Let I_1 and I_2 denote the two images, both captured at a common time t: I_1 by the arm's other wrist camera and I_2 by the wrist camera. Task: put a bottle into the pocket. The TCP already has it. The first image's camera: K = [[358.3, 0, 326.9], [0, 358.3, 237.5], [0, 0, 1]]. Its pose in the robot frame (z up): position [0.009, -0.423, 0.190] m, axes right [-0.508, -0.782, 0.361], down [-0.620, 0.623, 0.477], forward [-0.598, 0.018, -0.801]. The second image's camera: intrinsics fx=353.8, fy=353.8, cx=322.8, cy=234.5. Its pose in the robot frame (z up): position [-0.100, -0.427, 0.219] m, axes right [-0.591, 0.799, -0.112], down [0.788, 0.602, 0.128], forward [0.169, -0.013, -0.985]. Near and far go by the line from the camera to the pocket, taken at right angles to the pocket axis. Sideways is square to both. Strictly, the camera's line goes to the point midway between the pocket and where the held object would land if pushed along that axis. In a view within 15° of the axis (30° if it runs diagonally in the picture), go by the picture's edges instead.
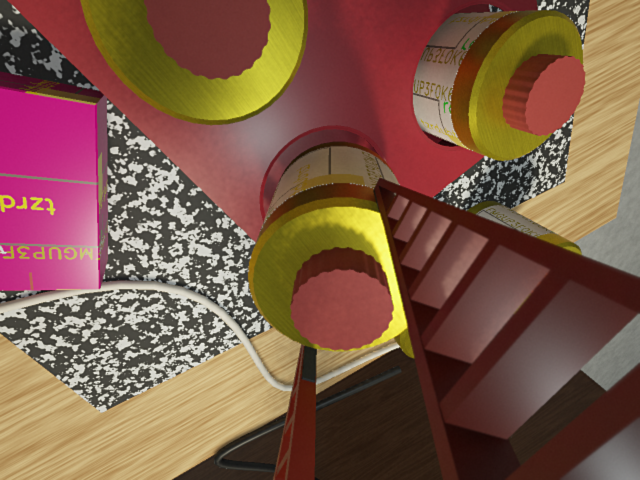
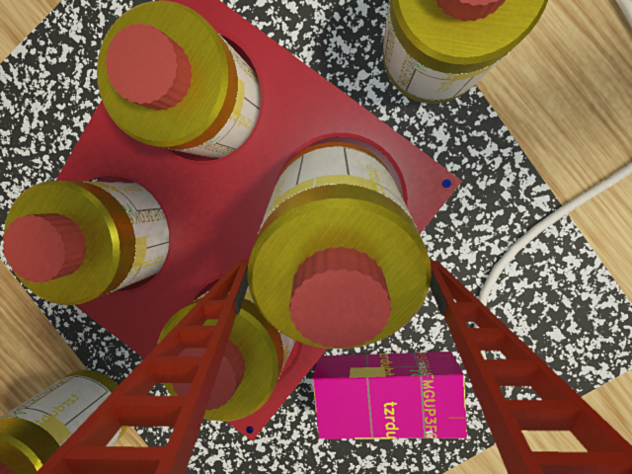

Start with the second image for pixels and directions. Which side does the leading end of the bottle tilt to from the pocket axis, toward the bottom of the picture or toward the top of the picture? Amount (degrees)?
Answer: Up, 21 degrees
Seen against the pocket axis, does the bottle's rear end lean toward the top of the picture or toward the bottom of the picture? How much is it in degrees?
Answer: Down, 21 degrees
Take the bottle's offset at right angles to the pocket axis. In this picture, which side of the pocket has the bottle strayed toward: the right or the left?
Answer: It has strayed toward the left.
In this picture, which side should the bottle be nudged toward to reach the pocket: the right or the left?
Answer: It should be nudged toward the right.
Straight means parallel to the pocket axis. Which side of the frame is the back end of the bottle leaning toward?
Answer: Right
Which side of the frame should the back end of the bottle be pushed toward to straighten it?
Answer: Left
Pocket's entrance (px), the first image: [328, 195]
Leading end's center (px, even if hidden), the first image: [337, 202]
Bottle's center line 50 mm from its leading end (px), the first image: [339, 256]
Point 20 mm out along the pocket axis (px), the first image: [343, 212]
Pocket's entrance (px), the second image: [338, 201]
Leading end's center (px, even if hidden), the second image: [334, 201]
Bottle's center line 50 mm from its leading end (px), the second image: [337, 255]
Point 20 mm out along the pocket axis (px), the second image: [335, 203]
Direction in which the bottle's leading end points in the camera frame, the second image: [0.01, -0.48, 0.88]
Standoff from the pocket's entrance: 10.5 mm
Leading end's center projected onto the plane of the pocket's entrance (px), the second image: [336, 200]
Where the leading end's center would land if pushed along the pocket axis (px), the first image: [329, 194]
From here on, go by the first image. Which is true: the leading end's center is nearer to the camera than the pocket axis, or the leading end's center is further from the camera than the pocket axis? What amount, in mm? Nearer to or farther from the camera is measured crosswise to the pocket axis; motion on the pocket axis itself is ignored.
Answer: Nearer, 0.1 mm
